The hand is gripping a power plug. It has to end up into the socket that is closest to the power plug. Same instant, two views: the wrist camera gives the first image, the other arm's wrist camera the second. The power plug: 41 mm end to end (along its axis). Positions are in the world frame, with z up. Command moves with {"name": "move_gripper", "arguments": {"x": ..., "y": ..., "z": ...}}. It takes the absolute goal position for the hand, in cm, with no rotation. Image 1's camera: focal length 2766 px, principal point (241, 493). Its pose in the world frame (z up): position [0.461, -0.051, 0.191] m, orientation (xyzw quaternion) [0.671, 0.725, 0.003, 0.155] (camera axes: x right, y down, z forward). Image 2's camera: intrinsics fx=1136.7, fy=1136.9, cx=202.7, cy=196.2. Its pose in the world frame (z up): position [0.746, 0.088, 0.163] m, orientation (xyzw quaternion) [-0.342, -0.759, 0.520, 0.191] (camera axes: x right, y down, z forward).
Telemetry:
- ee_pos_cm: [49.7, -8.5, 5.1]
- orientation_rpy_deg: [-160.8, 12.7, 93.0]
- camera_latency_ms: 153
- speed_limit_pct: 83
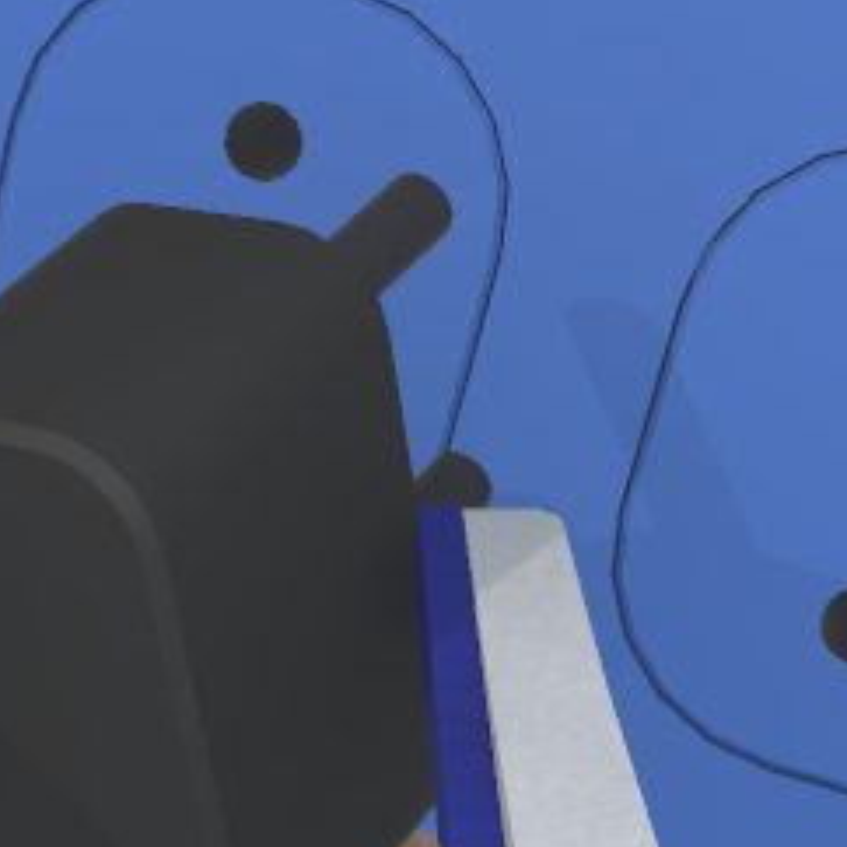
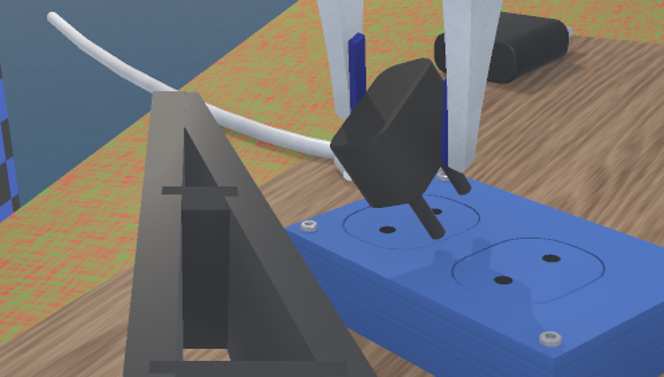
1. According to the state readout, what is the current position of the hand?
[49.7, -8.5, 5.1]
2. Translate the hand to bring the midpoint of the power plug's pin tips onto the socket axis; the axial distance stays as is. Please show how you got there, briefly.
Now at [49.7, -8.5, 5.1]
Move by [-0.1, -1.5, 0.0]
x: 49.7 - 0.1 = 49.6
y: -8.5 - 1.5 = -10.0
z: 5.1 + 0.0 = 5.1
=> {"name": "move_gripper", "arguments": {"x": 49.6, "y": -10.0, "z": 5.1}}
